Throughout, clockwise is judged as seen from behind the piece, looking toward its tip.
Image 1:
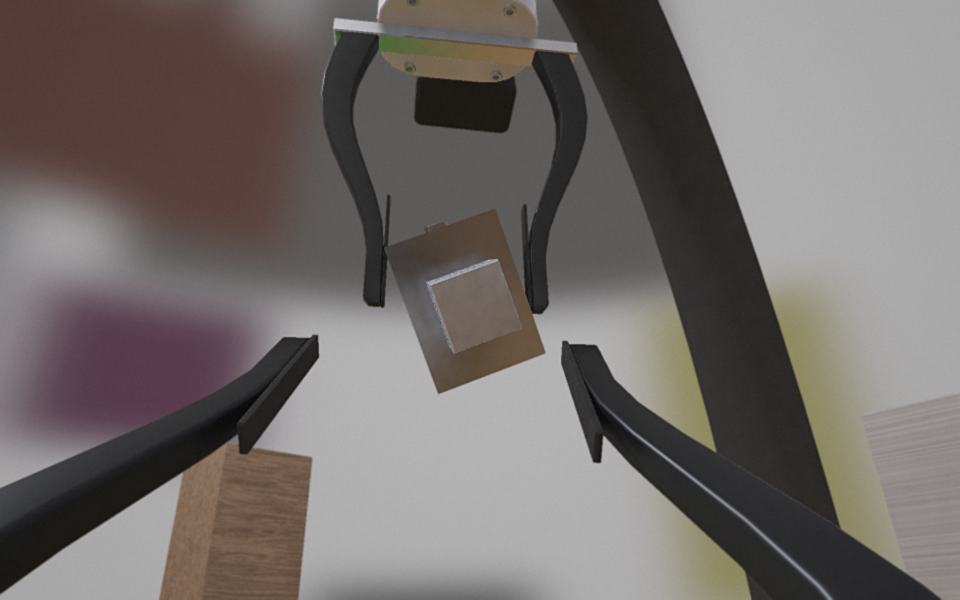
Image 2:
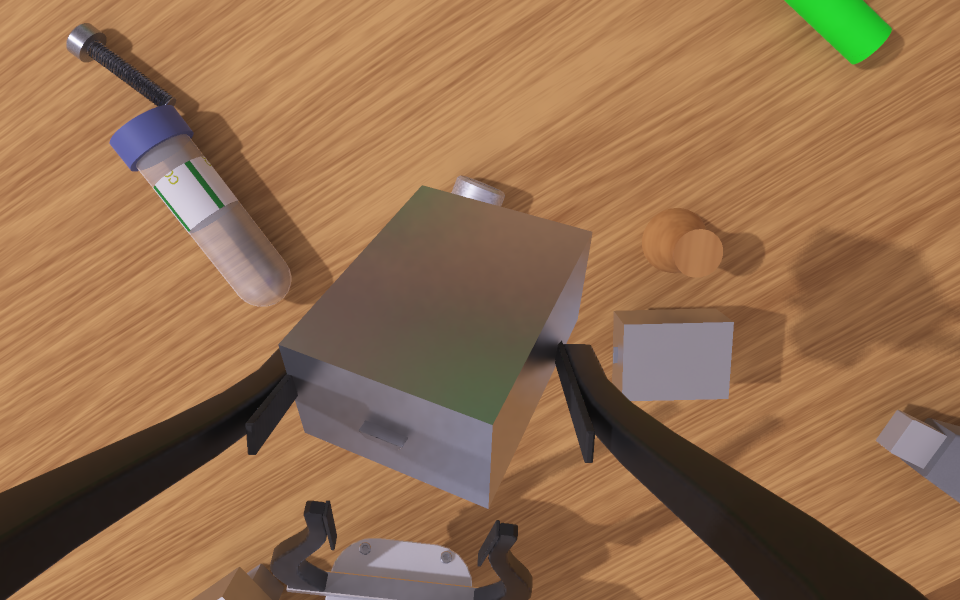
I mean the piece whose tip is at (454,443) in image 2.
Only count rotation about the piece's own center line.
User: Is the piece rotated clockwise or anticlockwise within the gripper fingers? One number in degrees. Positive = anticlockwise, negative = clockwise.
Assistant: -22.8
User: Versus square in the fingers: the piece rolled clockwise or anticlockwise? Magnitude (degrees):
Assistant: 22.8 degrees clockwise
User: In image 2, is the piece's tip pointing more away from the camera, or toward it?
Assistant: away
